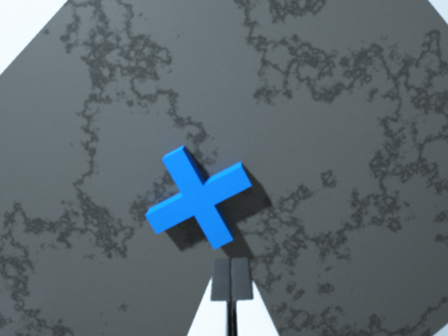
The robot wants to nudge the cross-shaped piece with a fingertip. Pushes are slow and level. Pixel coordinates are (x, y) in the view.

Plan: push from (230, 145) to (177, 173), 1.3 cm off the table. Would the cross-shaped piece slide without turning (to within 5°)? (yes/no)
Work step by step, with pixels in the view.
In the view, it goes mostly left.
The center of mass is at (199, 197).
The push's line passes above the center of mass.
Pushing left, above the center of mass, turns it counterclockwise.
Answer: no
